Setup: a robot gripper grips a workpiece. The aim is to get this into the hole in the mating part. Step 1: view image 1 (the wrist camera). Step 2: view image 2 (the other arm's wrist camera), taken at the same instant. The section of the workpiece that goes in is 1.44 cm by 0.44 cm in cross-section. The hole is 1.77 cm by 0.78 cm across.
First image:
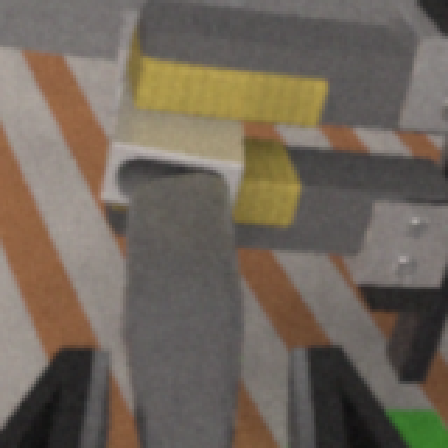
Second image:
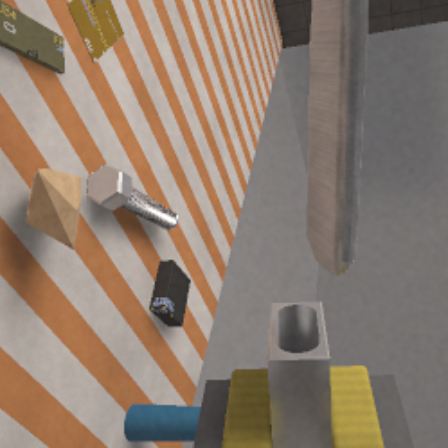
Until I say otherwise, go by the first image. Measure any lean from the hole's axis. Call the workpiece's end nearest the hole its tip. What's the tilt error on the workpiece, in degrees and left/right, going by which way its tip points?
2.0° left

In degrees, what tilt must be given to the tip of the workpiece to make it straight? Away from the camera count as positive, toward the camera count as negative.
-2.3°

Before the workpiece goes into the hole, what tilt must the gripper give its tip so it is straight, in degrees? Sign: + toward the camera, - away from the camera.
+2.3°

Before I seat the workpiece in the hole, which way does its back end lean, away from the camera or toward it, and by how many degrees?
Toward the camera, by 2.3 degrees.

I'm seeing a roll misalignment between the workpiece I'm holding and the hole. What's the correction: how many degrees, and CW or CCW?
21.4° CW

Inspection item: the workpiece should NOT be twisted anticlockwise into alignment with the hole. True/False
True

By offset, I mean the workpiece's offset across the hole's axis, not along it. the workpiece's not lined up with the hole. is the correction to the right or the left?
to the left

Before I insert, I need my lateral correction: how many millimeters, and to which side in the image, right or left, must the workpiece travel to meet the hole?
1.0 mm, left

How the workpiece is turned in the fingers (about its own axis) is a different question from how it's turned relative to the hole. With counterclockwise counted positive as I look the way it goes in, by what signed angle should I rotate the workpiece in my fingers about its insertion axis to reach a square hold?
-9.8°

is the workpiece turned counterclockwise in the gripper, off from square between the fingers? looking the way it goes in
yes

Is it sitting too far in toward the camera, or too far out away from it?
Too far in toward the camera
